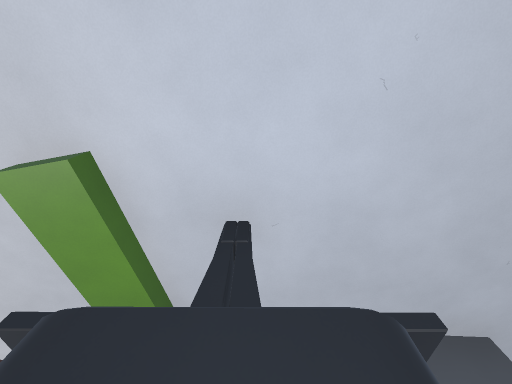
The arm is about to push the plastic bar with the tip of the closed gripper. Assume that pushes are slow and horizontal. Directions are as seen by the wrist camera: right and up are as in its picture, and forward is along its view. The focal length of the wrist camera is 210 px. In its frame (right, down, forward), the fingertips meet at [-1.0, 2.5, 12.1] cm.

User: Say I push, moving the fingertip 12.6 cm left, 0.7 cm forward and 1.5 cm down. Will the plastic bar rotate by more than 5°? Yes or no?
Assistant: Yes

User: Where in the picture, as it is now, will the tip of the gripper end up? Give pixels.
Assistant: [32, 256]

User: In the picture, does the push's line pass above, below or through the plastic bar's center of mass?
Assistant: Above it

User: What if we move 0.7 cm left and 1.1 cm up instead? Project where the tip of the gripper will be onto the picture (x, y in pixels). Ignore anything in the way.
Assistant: [225, 215]

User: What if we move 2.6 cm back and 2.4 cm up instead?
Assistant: [233, 193]

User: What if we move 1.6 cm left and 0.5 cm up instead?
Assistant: [211, 225]

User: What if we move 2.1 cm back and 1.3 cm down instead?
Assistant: [235, 270]
